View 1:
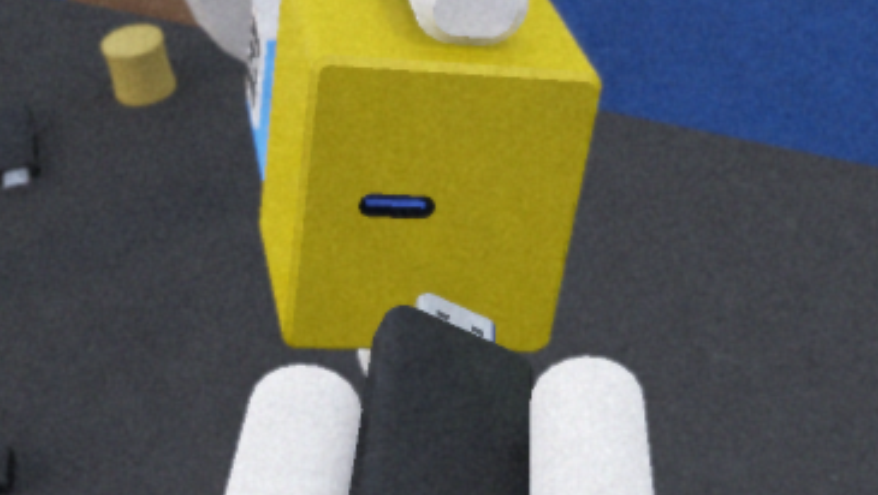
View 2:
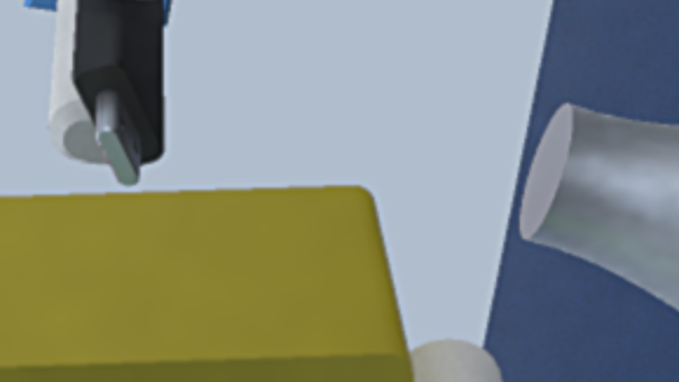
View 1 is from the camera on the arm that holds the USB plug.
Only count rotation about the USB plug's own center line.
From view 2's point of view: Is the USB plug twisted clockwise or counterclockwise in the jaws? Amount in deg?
29.5° counterclockwise
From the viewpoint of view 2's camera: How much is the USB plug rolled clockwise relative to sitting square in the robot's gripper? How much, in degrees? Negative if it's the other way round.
-29.5
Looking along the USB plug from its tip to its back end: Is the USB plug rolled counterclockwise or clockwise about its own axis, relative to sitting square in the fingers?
counterclockwise
